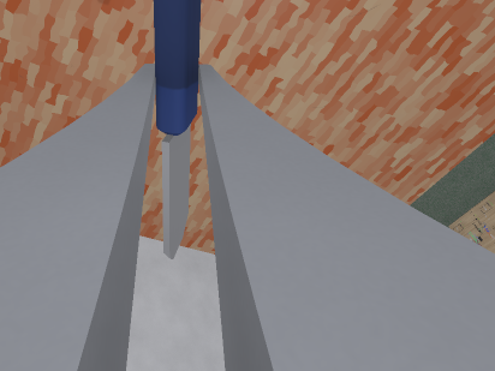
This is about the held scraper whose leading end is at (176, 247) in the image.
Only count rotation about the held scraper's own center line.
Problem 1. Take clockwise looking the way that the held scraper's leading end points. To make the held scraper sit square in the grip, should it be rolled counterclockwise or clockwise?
Counterclockwise
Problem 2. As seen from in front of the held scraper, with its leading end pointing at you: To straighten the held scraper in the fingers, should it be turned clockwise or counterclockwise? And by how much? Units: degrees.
19° clockwise
